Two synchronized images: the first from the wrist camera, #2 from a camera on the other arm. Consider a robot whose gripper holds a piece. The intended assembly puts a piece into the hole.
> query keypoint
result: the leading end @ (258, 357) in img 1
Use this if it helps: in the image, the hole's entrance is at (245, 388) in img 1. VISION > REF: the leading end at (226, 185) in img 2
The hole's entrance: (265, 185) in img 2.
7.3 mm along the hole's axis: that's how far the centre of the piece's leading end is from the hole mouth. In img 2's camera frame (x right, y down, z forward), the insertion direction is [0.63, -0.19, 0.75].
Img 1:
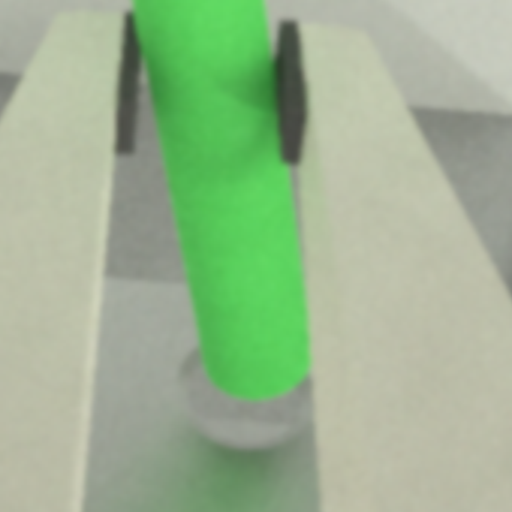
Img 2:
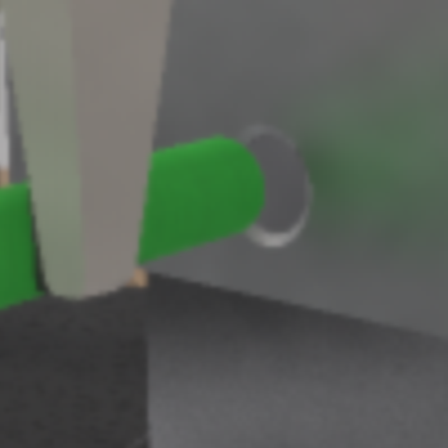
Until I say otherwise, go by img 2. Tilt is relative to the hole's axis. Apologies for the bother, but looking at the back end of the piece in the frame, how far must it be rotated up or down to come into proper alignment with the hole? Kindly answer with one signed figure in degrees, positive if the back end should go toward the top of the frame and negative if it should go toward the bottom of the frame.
+3°

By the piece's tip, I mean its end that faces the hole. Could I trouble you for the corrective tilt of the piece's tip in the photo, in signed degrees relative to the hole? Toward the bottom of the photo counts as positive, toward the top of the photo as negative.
+3°

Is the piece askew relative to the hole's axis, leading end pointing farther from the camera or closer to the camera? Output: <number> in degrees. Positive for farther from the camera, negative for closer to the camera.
12

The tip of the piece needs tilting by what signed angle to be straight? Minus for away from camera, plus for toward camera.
+12°

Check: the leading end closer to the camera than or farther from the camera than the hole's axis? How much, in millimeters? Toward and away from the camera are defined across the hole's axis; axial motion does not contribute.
Farther, 1.0 mm

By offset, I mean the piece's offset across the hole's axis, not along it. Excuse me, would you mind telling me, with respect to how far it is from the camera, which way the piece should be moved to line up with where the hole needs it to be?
Nearer the camera
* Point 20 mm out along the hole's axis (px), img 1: (258, 282)
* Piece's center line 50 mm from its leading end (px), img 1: (207, 51)
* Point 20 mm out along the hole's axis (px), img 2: (168, 203)
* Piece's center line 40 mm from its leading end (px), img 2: (56, 232)
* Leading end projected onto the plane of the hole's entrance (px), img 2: (260, 179)
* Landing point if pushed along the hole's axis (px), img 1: (253, 394)

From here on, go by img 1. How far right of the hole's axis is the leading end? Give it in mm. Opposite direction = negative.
1.3
